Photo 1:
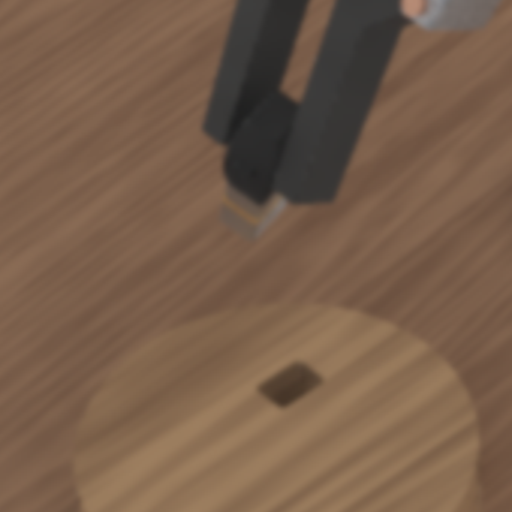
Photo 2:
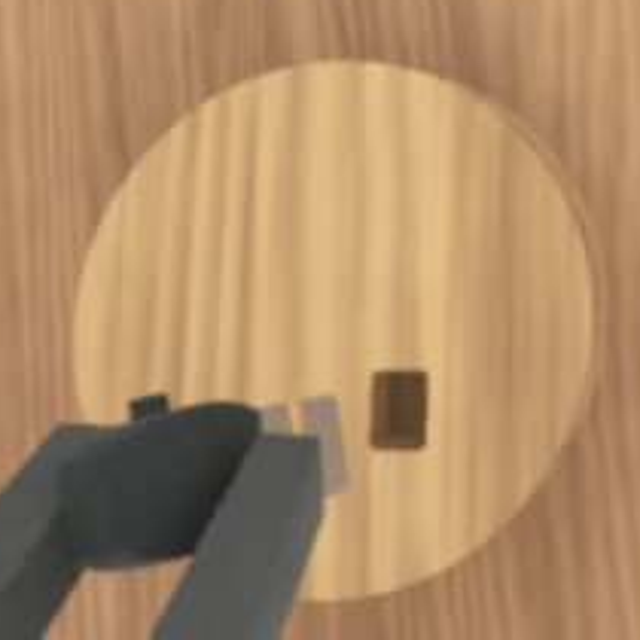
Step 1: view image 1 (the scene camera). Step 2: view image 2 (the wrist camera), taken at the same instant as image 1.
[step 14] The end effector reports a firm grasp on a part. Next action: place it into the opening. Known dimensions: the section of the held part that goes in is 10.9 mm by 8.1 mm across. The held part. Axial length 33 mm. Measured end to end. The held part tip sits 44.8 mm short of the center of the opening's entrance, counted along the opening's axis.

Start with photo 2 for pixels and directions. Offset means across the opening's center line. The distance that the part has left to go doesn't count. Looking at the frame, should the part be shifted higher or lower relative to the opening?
Lower

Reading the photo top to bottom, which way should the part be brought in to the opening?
Toward the bottom

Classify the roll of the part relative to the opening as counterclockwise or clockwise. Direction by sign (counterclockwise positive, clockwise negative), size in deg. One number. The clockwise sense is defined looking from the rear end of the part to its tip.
14

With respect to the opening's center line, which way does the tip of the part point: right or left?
right

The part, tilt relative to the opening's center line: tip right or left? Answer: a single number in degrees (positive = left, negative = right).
-21

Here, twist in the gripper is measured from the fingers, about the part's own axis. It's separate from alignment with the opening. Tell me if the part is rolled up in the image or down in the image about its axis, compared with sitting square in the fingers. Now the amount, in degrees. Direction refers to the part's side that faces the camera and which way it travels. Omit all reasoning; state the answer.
17° up

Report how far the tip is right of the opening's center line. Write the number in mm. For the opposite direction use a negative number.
1.8
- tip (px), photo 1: (251,212)
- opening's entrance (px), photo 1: (290,384)
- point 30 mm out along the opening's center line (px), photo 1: (278,268)
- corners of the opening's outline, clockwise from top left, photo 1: (253,387), (298,358), (326,380), (282,410)
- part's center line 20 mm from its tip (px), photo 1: (267,153)
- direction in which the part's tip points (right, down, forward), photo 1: [-0.15, 0.40, 0.90]
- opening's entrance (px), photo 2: (398,410)
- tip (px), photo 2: (315,447)
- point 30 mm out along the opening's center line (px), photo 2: (337,452)
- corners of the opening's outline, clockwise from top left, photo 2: (371,370), (428,369), (426,450), (368,451)
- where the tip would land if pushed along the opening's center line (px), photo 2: (412,385)
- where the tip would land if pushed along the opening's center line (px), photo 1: (270,388)

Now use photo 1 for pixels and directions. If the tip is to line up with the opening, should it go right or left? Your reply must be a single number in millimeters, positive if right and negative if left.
3.8

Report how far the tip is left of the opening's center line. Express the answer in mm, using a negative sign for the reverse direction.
3.8

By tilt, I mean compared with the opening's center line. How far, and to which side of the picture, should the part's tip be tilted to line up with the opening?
11° to the right

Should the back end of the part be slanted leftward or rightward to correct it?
It should be slanted leftward.
